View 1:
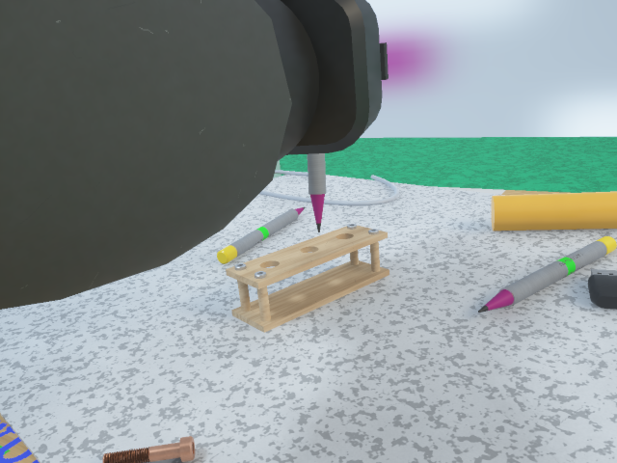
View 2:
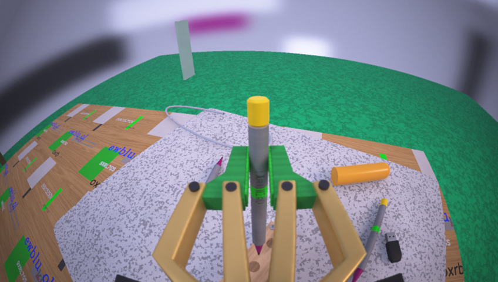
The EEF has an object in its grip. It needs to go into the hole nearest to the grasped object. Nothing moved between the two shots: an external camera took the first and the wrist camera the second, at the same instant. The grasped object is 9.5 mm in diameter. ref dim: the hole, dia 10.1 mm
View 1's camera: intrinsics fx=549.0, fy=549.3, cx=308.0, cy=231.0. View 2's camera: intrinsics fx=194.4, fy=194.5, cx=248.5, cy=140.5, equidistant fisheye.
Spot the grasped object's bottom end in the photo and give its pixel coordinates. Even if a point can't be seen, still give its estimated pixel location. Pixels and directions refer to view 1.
[319, 232]
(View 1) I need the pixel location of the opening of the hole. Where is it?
[309, 249]
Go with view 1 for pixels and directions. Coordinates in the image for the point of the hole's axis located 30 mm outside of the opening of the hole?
[304, 195]
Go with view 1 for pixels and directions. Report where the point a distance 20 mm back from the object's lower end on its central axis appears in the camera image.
[317, 195]
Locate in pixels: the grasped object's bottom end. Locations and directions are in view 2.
[258, 254]
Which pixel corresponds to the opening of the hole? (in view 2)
[253, 266]
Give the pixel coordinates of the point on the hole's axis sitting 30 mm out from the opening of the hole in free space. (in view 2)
[252, 254]
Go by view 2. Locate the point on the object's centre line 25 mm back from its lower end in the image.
[258, 237]
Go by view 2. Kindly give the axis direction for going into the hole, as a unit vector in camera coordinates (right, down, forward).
[0.04, 0.80, 0.59]
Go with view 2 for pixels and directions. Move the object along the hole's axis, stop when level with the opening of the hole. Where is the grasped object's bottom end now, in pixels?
[258, 257]
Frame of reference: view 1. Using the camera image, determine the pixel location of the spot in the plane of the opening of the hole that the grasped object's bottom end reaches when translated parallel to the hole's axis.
[320, 244]
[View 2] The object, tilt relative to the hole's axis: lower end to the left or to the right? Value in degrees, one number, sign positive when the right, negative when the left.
-1
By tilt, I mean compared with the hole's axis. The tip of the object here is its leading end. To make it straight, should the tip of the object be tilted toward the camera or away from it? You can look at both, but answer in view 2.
The tip should be tilted 10° away from the camera.
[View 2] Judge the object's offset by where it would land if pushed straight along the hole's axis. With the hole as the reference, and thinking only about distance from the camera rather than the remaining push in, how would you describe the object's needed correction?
Closer to the camera
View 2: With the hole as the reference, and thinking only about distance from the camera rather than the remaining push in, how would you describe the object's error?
Further from the camera than the target
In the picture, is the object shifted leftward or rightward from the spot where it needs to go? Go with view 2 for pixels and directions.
It's shifted rightward.
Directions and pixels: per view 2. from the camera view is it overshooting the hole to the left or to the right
to the right
